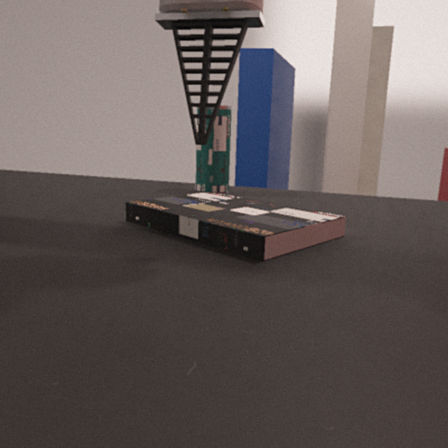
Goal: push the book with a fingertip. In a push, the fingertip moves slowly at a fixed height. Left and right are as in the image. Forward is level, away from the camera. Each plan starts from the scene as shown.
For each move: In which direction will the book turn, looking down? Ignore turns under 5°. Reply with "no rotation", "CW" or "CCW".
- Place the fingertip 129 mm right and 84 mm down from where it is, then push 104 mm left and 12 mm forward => CW
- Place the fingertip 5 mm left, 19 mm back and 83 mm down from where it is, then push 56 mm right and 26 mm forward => CCW
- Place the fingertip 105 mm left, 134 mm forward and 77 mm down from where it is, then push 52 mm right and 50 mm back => CCW
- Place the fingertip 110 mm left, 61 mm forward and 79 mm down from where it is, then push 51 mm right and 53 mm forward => CW
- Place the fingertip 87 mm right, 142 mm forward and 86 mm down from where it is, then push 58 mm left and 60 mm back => no rotation
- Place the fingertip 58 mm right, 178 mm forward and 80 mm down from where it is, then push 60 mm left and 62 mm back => CCW
